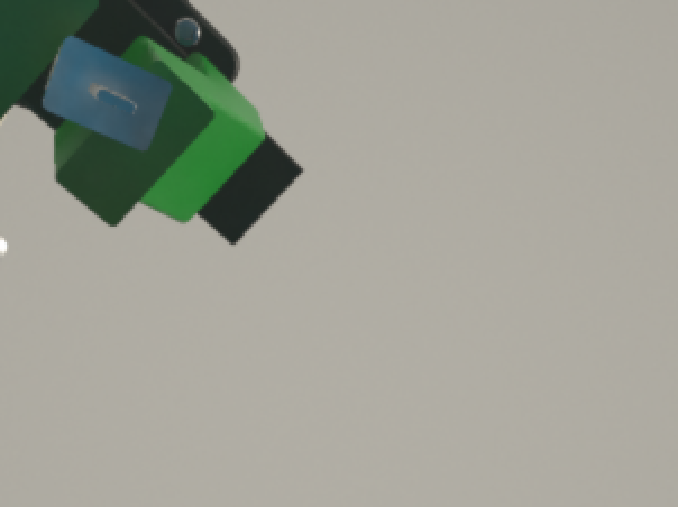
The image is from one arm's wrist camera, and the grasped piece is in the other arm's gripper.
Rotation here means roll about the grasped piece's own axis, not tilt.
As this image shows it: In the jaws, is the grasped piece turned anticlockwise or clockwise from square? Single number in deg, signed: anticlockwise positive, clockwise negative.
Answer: 19
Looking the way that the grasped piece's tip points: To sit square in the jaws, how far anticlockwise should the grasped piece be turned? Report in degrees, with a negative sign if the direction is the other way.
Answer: 19
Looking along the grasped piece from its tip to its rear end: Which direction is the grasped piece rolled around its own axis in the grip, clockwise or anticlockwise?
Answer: anticlockwise
